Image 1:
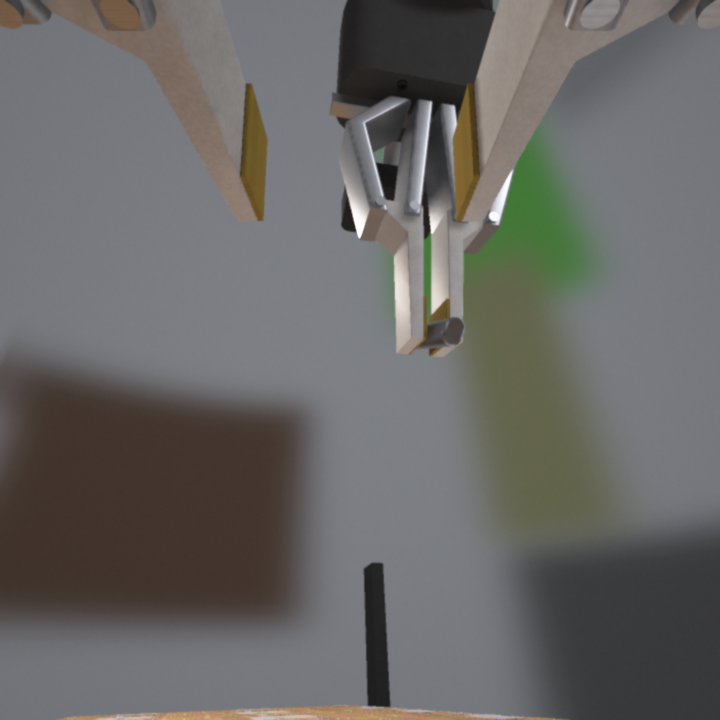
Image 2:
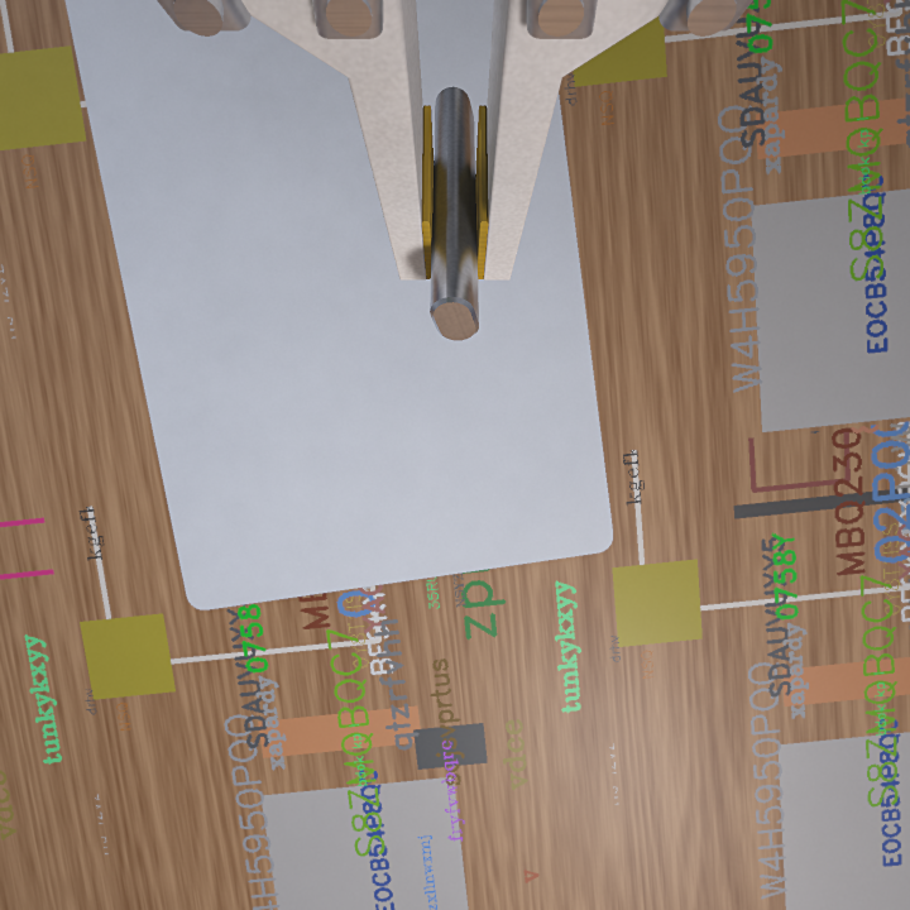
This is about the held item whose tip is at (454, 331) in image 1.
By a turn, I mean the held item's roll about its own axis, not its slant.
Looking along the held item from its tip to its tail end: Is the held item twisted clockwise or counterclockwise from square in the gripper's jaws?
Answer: Clockwise

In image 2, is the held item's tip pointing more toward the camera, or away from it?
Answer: Away
